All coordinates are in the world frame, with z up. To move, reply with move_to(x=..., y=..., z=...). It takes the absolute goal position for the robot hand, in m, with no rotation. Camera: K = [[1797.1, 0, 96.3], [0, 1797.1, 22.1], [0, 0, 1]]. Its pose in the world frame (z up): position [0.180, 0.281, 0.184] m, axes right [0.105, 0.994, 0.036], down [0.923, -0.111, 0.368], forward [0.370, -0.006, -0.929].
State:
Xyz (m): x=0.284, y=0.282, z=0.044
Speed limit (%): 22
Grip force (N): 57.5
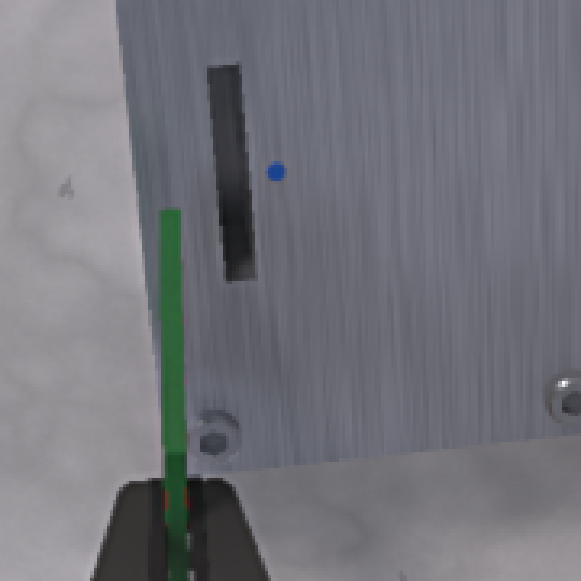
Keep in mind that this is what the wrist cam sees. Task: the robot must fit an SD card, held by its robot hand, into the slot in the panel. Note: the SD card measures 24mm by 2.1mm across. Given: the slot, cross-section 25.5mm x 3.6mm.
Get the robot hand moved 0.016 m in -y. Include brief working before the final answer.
Now at x=0.284, y=0.282, z=0.044
Move by x=0.000, y=-0.016, z=0.000
x: 0.284 + 0.000 = 0.284
y: 0.282 - 0.016 = 0.266
z: 0.044 + 0.000 = 0.044
=> move_to(x=0.284, y=0.266, z=0.044)
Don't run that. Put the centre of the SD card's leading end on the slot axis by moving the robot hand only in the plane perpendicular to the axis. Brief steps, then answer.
Now at x=0.284, y=0.282, z=0.044
Move by x=-0.011, y=0.008, z=0.000
x: 0.284 - 0.011 = 0.273
y: 0.282 + 0.008 = 0.290
z: 0.044 + 0.000 = 0.044
=> move_to(x=0.273, y=0.290, z=0.044)
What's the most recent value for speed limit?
22%
